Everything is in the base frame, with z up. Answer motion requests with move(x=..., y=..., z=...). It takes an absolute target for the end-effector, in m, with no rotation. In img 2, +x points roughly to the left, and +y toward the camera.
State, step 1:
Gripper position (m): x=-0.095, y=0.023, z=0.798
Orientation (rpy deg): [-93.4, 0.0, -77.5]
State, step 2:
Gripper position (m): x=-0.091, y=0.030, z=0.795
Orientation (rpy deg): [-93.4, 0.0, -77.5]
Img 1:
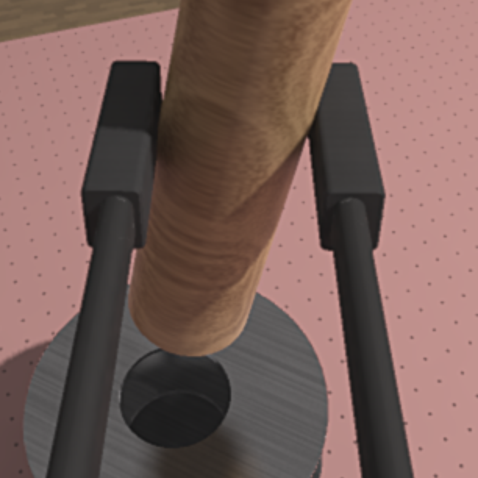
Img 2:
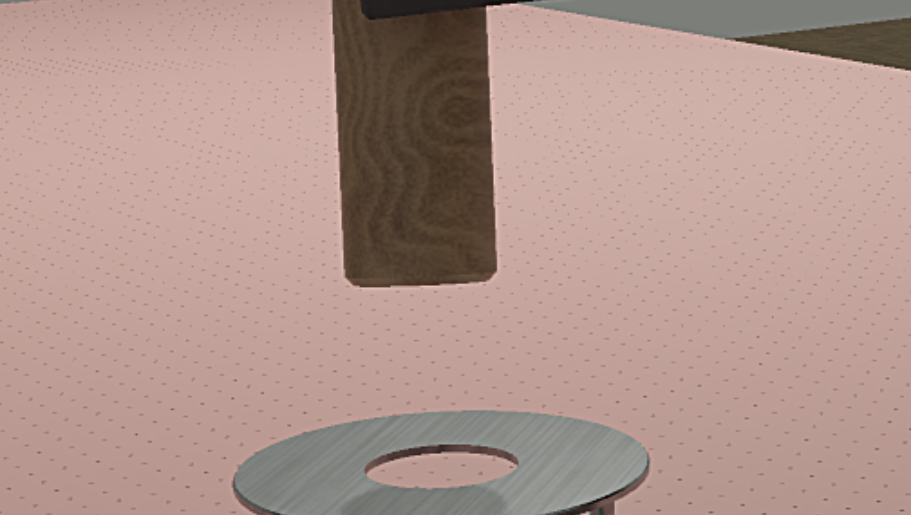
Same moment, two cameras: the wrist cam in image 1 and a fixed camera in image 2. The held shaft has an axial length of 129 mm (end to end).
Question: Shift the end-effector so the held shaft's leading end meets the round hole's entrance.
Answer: move(x=-0.093, y=0.034, z=0.760)
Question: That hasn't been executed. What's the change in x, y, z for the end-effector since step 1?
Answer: x=0.004, y=0.007, z=-0.003
